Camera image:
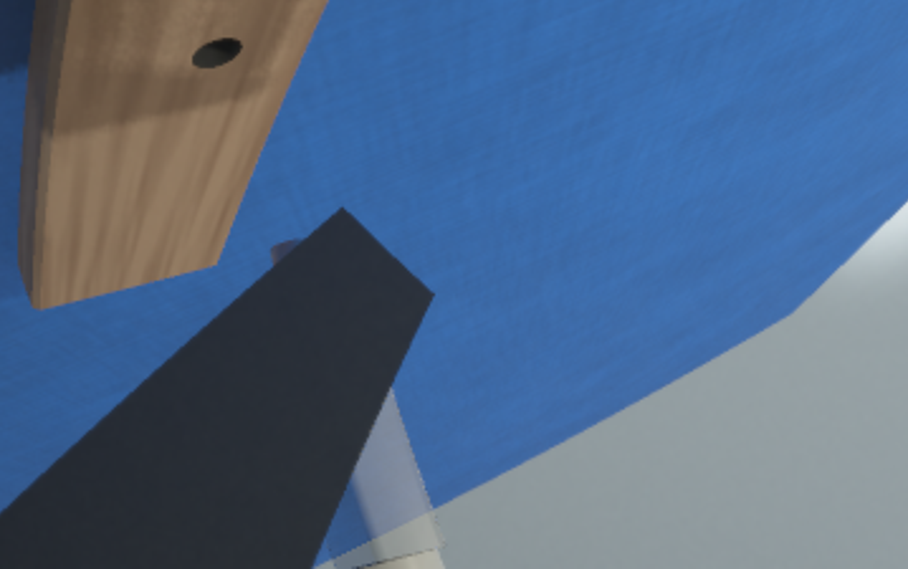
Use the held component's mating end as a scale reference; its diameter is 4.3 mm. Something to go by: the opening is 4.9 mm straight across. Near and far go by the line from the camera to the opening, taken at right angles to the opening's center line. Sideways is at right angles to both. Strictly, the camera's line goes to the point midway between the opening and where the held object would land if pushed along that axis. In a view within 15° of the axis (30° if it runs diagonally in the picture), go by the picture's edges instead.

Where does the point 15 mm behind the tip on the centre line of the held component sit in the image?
x=343, y=426
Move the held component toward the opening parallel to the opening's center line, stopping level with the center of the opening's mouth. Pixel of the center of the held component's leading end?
x=219, y=59
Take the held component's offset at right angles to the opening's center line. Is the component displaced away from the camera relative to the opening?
Yes
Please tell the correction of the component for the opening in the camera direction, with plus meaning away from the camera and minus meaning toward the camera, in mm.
-1.1 mm
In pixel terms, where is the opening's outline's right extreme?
x=241, y=44
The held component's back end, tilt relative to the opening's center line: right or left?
left
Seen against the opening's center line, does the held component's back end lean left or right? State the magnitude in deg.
11° left
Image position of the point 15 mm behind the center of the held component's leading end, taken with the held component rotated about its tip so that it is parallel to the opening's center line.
x=376, y=414
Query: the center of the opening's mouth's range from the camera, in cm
10.8 cm
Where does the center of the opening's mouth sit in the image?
x=217, y=53
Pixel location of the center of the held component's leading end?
x=293, y=245
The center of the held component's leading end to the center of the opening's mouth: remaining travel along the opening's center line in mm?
17.8 mm
